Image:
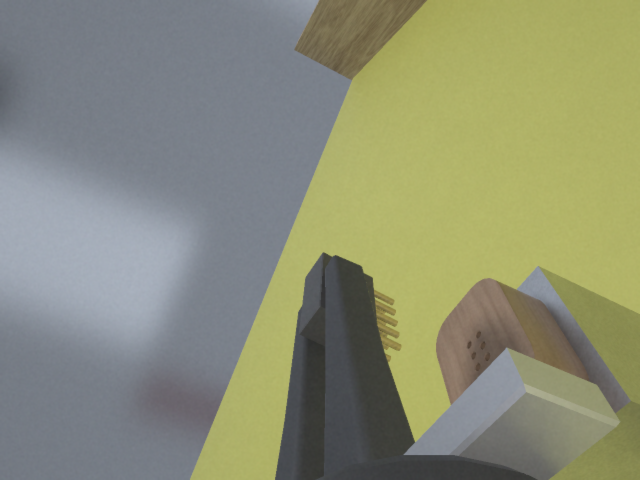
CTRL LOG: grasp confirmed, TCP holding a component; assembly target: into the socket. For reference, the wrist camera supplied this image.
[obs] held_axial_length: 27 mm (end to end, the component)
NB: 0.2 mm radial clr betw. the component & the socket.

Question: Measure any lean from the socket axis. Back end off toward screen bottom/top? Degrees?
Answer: Toward screen top, 4°
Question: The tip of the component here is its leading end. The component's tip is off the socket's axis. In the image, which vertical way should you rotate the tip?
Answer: Up
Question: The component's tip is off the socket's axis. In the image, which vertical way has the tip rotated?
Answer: Down
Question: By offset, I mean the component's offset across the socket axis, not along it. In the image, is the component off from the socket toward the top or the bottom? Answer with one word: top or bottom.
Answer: bottom
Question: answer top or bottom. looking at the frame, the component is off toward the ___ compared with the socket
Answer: bottom
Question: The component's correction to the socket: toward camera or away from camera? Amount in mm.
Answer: Away from camera, 1.6 mm.
